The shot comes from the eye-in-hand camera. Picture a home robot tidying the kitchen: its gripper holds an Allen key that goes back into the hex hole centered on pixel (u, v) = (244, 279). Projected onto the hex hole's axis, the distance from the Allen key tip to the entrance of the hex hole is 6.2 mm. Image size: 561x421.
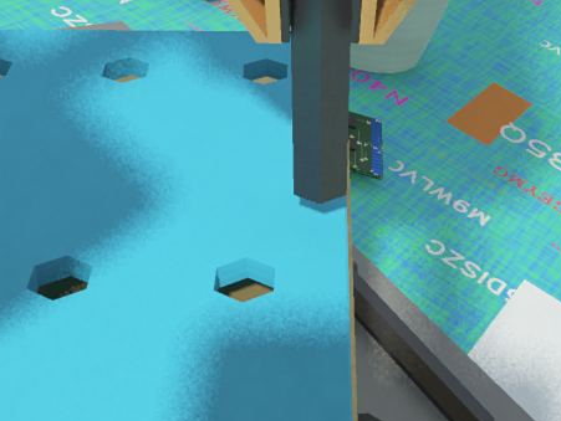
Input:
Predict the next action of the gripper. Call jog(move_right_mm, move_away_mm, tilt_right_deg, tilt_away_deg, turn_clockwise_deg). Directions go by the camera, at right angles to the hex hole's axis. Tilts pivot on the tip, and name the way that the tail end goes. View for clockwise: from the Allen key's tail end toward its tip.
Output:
jog(-11.6, -13.7, 0, 0, 0)
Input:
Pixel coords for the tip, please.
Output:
(320, 188)
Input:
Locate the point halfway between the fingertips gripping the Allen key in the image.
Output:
(320, 13)
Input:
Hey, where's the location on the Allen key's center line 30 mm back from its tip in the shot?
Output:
(320, 8)
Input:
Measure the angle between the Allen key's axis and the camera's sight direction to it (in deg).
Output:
54°
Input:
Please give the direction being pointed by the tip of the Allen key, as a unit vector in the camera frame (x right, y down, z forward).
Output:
[0.00, 0.77, 0.64]
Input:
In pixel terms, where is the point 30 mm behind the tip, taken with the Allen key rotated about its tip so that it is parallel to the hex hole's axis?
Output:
(322, 8)
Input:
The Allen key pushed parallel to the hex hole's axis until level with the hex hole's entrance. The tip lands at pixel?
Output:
(319, 220)
